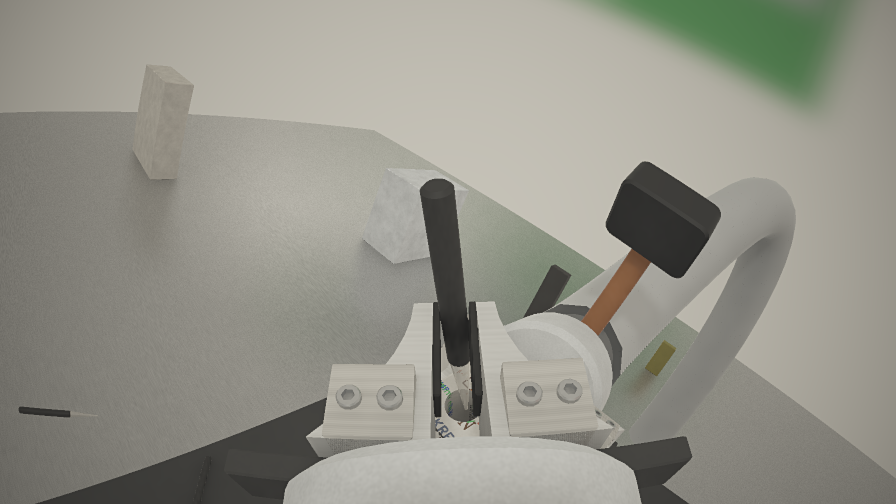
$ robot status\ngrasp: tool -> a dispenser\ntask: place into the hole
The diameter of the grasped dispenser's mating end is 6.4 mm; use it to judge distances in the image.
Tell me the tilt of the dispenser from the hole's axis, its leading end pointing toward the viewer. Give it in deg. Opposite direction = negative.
0.8
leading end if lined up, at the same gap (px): (463, 399)
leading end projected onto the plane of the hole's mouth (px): (465, 413)
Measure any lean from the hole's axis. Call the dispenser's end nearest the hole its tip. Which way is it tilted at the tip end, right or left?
right
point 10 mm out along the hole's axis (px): (464, 391)
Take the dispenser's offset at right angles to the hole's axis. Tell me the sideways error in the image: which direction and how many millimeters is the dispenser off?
Right, 1 mm
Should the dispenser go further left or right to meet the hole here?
left
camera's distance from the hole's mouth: 16.6 cm
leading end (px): (466, 408)
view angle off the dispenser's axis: 29.2°
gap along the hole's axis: 4 mm
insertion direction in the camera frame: [0.01, 0.74, 0.67]
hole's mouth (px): (463, 405)
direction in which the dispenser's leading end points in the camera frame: [0.10, 0.75, 0.65]
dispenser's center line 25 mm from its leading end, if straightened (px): (468, 370)
